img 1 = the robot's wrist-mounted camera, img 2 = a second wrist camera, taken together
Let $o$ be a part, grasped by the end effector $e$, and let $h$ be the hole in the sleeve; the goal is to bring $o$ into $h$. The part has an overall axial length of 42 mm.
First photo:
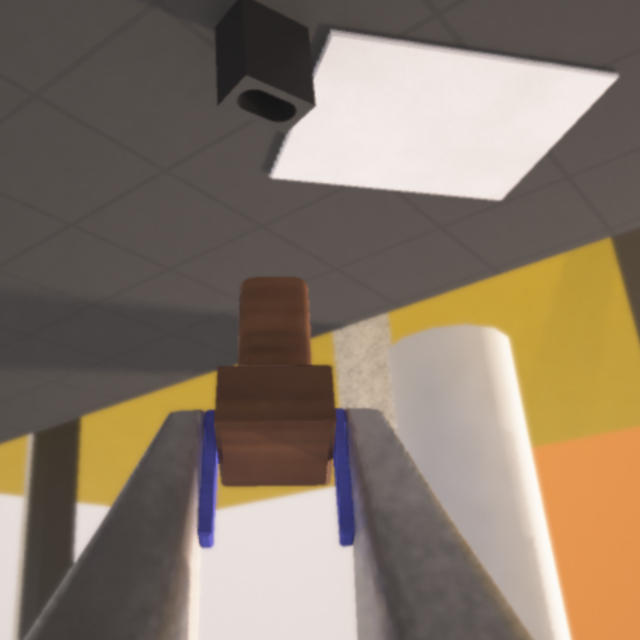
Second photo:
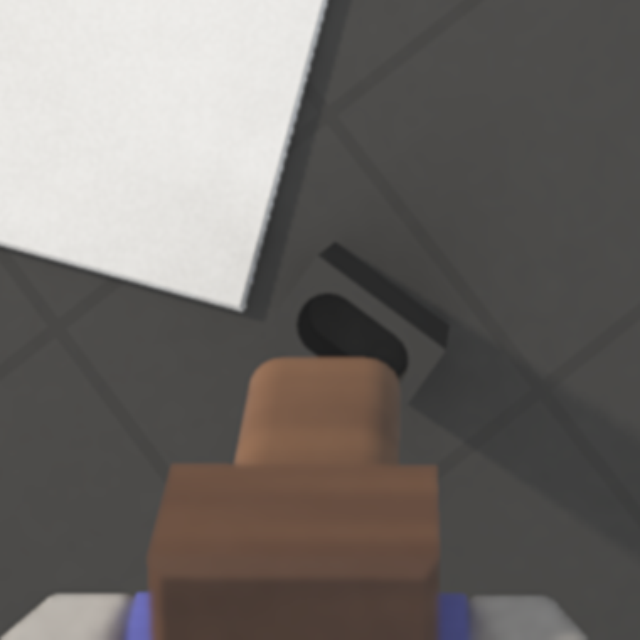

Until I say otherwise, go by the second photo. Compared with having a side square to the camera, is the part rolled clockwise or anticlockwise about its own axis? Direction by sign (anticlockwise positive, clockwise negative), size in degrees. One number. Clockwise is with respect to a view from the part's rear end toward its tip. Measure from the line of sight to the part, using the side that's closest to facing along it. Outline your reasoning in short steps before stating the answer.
Across its tip, its midline runs from (261, 385) to (389, 385)
Square to the camera, that would run from (261, 379) to (389, 391)
So it's rolled about 6° anticlockwise
Answer: 6
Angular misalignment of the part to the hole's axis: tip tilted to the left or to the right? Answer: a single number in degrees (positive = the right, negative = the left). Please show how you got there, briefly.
Tip at (325, 385)
30 mm back along its center line: (305, 584)
If it were straight, that would be at (286, 450)
The difference has a component of 16.7 px to the right
At about 13.37 px/mm, that's 16.7 / 13.37 = 1.2 mm
Its rear end leans asin(1.2 / 30) = 2° that way, so its tip points to the left
Answer: -2
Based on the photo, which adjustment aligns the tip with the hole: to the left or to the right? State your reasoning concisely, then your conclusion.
Tip at (325, 385), hole at (352, 343)
Gap along the axis ≈ 44.6 mm
Pushed straight in, it lands at (360, 325)
Its miss has a component of 8.2 px to the right
Scale that way ≈ 8.25 px/mm
Offset = 8.2 / 8.25 = 1.0 mm
Answer: Left
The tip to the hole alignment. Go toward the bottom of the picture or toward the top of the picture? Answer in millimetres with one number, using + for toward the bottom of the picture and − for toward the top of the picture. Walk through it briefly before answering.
Tip at (325, 385), hole at (352, 343)
Gap along the axis ≈ 44.6 mm
Pushed straight in, it lands at (360, 325)
Its miss has a component of 17.2 px toward the top of the picture
Scale that way ≈ 8.39 px/mm
Offset = 17.2 / 8.39 = 2.1 mm
Answer: 2.1
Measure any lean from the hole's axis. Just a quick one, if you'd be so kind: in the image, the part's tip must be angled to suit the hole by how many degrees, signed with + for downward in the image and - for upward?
+20°
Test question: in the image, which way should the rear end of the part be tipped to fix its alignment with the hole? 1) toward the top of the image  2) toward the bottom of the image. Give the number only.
1
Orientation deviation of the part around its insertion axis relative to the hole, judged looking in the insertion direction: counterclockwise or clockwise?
counterclockwise
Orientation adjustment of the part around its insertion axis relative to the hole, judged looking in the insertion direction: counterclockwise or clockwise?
clockwise
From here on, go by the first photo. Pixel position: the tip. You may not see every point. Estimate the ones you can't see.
(273, 285)
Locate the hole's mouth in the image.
(267, 106)
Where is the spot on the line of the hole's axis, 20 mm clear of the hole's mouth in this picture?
(271, 179)
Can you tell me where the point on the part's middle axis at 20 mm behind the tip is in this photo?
(274, 359)
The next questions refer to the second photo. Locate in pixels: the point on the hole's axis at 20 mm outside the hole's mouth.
(337, 367)
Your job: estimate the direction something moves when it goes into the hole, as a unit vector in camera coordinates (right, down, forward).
[0.03, 0.08, 1.00]
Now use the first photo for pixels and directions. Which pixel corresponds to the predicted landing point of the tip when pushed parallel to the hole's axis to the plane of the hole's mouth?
(262, 112)
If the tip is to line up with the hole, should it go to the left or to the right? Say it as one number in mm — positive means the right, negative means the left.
1.0
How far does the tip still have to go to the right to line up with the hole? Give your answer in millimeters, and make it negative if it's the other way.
1.0
